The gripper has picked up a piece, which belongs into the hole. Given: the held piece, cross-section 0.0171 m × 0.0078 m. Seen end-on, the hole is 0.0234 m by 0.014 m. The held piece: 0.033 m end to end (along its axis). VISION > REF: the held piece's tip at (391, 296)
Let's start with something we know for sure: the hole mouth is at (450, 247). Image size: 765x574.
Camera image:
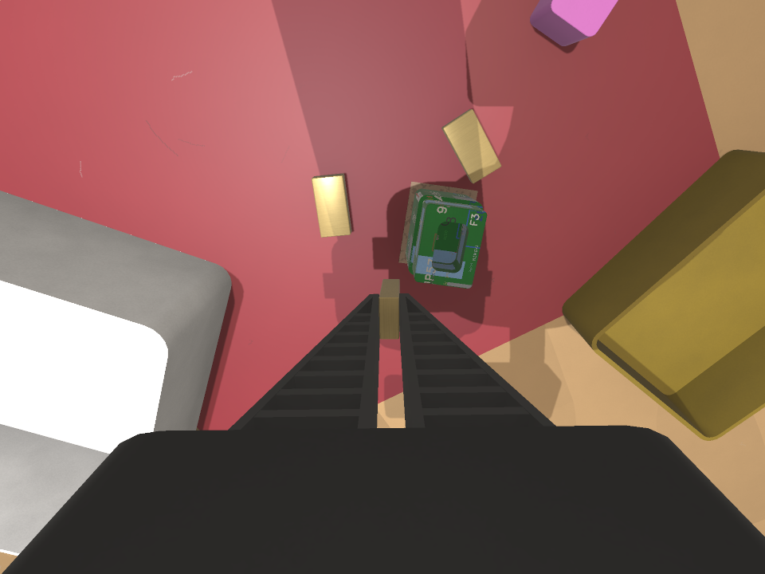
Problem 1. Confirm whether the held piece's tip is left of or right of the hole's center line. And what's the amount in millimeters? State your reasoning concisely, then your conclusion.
Leading end at (391, 296), hole at (450, 247)
Gap along the axis ≈ 3.3 mm
Pushed straight in, it lands at (391, 294)
Its miss has a component of 68.7 px left
Scale that way ≈ 2.15 px/mm
Offset = 68.7 / 2.15 = 32.0 mm
=> Left, 32.0 mm

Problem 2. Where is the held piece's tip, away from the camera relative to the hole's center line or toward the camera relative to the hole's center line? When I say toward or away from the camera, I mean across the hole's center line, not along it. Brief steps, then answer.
Leading end at (391, 296), hole at (450, 247)
Gap along the axis ≈ 3.3 mm
Pushed straight in, it lands at (391, 294)
Its miss has a component of 29.6 px away from the camera
Scale that way ≈ 2.04 px/mm
Offset = 29.6 / 2.04 = 14.5 mm
=> Away

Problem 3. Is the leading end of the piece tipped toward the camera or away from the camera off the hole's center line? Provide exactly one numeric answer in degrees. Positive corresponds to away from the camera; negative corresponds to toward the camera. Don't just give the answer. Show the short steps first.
If it were straight, the piece would be seen about 20° from end-on
It's seen about 15° from end-on
Its tail end leans 20 - 15 = 5° toward the camera, so its leading end points away from the camera
=> 5

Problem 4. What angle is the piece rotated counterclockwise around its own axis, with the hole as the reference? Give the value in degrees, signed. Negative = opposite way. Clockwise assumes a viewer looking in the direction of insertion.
9

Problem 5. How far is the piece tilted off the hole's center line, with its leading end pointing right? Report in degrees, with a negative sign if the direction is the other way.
1

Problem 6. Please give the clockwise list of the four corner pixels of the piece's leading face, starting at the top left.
(382, 278), (399, 278), (399, 314), (383, 314)

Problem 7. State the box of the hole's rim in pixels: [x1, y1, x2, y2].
[431, 222, 468, 272]

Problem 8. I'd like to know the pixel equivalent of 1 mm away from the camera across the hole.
2.1

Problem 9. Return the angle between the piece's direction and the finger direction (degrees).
6 degrees
